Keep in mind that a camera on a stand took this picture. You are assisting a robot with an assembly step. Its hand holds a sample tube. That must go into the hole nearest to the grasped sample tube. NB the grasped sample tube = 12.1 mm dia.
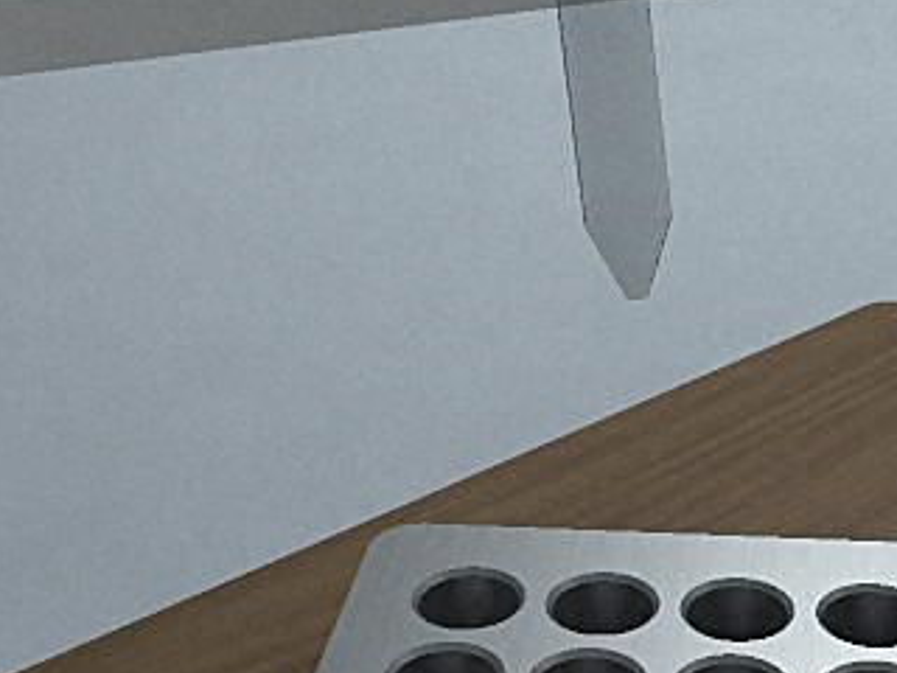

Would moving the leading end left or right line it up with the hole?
left

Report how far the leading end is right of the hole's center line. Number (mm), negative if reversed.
5

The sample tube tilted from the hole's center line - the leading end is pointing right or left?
right

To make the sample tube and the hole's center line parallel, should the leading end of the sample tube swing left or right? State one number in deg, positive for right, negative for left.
-6

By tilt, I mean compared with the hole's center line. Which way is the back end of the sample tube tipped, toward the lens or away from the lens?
Away from the lens

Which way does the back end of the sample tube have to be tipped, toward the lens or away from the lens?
Toward the lens
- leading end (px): [637, 297]
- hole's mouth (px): [602, 603]
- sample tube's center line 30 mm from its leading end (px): [611, 81]
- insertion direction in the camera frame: [0.00, 0.89, 0.45]
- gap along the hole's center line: 50 mm
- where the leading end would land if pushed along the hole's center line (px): [638, 602]
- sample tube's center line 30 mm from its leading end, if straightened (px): [636, 87]
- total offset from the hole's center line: 5 mm
